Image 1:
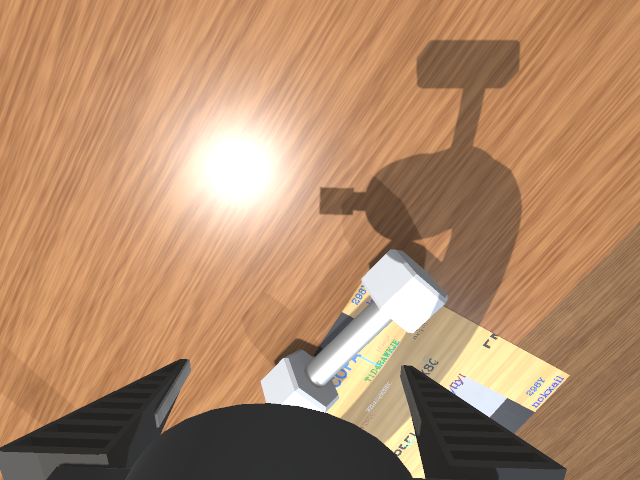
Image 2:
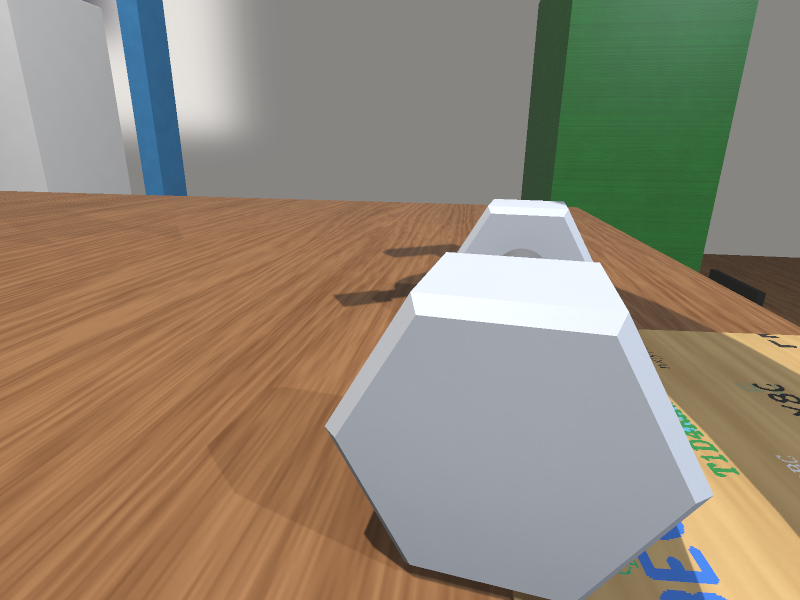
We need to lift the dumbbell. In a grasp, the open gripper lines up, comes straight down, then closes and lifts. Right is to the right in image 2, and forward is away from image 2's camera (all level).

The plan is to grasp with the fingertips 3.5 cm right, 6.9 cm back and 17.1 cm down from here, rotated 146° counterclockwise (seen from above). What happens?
A finger hits the dumbbell on the way in.

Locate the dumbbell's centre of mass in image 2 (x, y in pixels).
[516, 308]
